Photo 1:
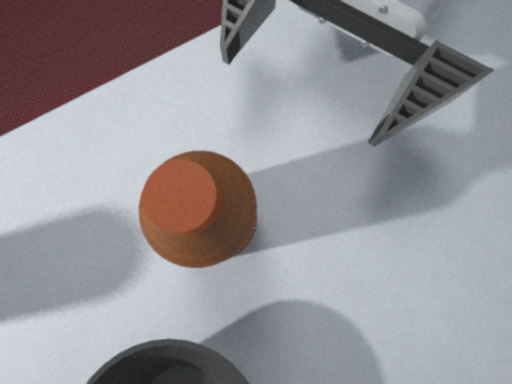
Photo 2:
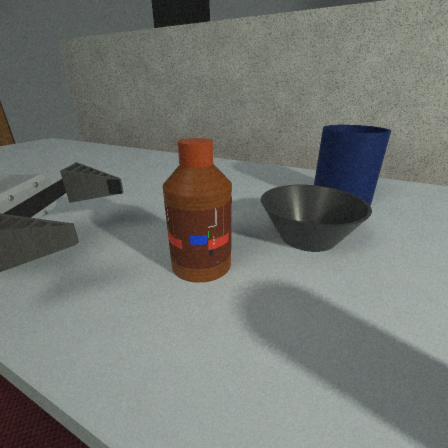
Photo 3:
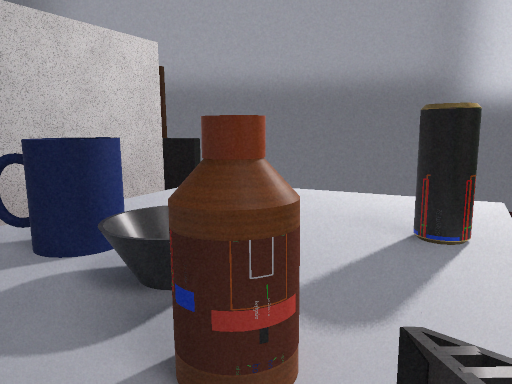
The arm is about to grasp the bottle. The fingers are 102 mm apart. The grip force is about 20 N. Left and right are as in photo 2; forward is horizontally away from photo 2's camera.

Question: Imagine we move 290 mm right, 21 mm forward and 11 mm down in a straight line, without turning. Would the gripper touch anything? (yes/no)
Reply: yes
